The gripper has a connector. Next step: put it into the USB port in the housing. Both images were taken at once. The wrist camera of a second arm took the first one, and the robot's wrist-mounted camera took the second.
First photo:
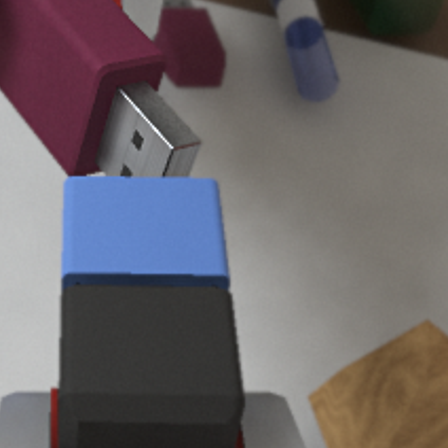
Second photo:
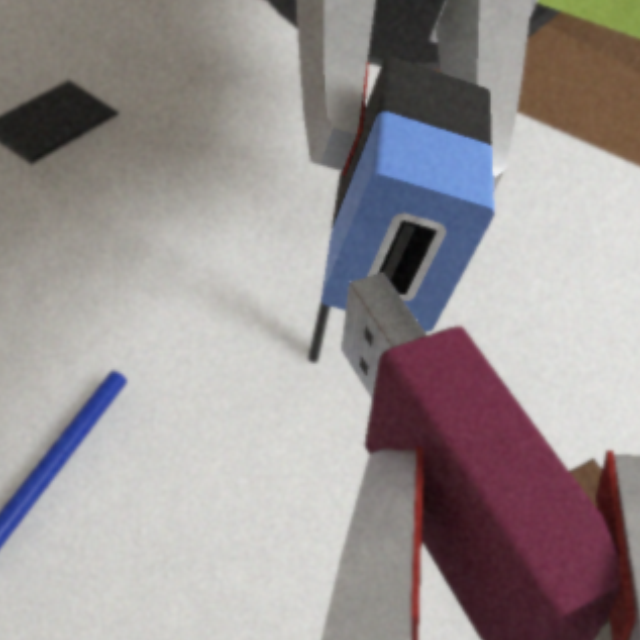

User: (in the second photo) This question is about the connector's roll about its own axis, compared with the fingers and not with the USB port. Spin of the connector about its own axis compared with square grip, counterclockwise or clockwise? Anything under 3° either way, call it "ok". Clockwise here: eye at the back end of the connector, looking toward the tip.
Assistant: Clockwise
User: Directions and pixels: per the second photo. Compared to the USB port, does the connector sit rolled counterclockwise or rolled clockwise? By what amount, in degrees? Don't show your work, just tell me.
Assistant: 12.3° counterclockwise
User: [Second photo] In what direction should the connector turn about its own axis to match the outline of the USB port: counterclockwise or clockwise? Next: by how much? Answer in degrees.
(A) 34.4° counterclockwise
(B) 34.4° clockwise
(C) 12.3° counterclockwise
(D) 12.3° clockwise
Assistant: D
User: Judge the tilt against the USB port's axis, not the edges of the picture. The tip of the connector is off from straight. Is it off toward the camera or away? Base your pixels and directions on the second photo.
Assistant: toward
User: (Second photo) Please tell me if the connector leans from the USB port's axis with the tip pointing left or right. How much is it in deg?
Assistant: 31.7° left
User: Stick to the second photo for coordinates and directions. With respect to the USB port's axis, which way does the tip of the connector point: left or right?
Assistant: Left
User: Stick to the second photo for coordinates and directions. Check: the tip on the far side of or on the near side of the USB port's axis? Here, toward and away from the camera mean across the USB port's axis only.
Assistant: Near side
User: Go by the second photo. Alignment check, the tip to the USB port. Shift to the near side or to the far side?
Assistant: Far side
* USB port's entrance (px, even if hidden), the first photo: [135, 254]
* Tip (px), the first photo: [173, 184]
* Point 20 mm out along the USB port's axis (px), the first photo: [130, 134]
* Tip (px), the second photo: [360, 311]
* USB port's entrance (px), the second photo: [403, 258]
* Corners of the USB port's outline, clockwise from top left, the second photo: [402, 219], [438, 229], [405, 295], [371, 286]
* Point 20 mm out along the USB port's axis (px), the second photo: [396, 378]
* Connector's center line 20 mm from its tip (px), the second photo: [446, 440]
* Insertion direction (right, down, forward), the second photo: [0.02, -0.69, 0.72]
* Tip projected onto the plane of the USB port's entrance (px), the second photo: [367, 248]
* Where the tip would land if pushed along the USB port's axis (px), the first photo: [179, 255]
